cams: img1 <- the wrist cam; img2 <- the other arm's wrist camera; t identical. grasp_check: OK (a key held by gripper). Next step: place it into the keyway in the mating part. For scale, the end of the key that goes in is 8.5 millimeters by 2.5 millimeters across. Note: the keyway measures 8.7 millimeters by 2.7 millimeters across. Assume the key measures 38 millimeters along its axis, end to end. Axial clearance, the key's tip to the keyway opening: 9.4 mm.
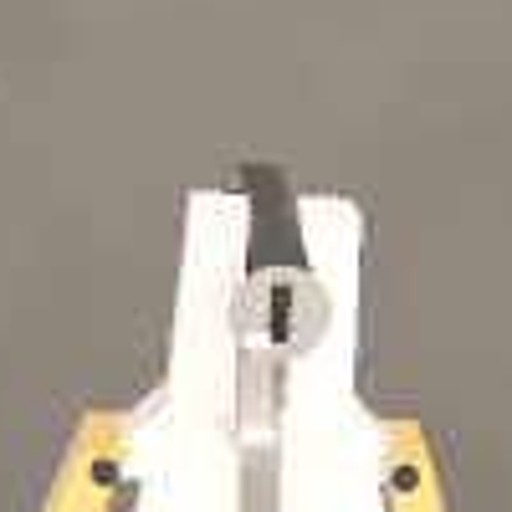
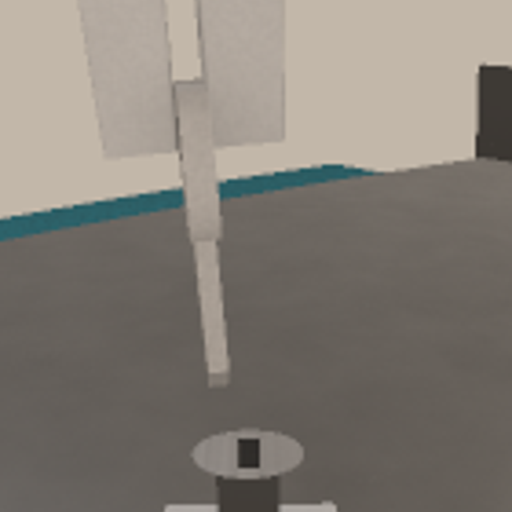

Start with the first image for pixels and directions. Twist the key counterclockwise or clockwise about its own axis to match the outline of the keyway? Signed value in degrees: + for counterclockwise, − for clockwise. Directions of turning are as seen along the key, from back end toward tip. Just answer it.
-7
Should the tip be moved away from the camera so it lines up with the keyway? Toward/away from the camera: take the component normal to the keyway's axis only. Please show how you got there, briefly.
The first image: tip at [259, 333], keyway at [280, 314]
The second image: tip at [218, 382], keyway at [248, 453]
Let g be the gap along the axis, d the offset away from the first image's camera, and s the offset to the right in the first image
s ≈ -3.2 mm
In the first image it looks 1.9 mm out along the axis: 0.42 g + 0.91 d + 0.02 s = 1.9
In the second image it looks 9.1 mm out along the axis: 0.9 g - 0.42 d + 0.1 s = 9.1
Solving: g = 9.4 mm, d = -2.2 mm
Answer: yes
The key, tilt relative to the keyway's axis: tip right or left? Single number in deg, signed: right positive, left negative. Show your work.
Tip at [259, 333]
30 mm back along its center line: [260, 458]
If it were straight, that would be at [281, 452]
The difference has a component of 22.0 px left
At about 9.43 px/mm, that's 22.0 / 9.43 = 2.3 mm
Its back end leans asin(2.3 / 30) = 4° that way, so its tip points right
Answer: +4
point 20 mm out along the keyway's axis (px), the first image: [295, 380]
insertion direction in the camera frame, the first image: [-0.07, -0.24, 0.97]
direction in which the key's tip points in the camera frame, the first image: [0.00, -0.26, 0.96]
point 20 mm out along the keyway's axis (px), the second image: [246, 304]
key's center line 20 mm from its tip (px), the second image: [202, 228]
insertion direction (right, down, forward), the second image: [0.01, 0.97, 0.26]
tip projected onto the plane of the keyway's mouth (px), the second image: [220, 449]
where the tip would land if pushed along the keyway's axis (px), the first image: [254, 304]
